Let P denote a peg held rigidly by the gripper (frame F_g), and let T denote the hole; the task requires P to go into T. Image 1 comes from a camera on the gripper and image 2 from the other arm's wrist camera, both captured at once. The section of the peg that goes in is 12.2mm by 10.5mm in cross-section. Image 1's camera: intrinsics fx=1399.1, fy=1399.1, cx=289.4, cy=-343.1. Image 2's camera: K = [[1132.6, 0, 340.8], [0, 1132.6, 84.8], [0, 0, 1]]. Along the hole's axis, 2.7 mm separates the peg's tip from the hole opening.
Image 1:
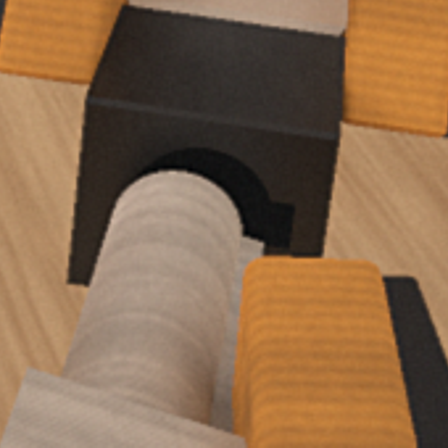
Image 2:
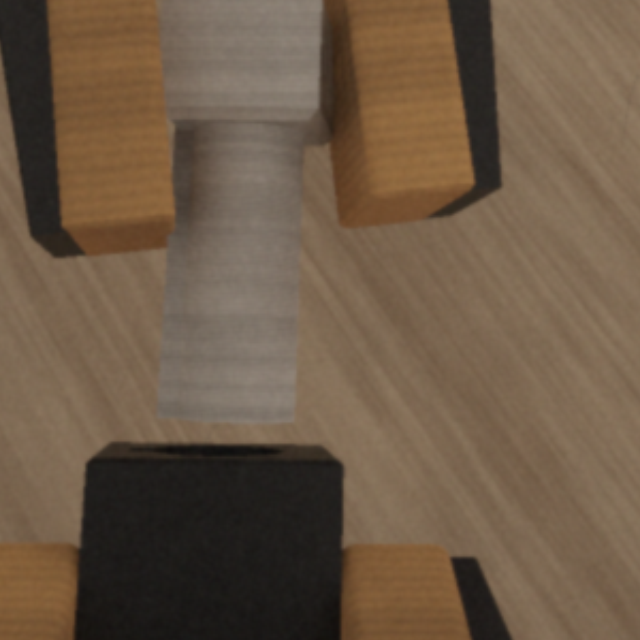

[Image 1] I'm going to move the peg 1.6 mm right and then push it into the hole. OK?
No. Turn the peg 11° counterclockwise, as seen from its rear end. Then make that move, and slide it straight in.
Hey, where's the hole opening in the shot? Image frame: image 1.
[200, 213]
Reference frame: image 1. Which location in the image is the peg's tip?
[176, 230]
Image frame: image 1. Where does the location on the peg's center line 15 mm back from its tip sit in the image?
[144, 361]
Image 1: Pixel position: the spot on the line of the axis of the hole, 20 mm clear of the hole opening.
[163, 389]
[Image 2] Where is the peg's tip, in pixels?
[236, 419]
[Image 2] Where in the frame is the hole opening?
[216, 450]
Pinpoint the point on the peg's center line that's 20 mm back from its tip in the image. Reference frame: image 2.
[246, 198]
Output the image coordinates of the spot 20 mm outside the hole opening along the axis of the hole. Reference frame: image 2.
[226, 225]
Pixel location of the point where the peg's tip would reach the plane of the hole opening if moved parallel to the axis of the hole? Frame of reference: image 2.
[234, 450]
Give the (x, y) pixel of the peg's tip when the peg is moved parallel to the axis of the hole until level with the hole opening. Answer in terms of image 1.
[181, 210]
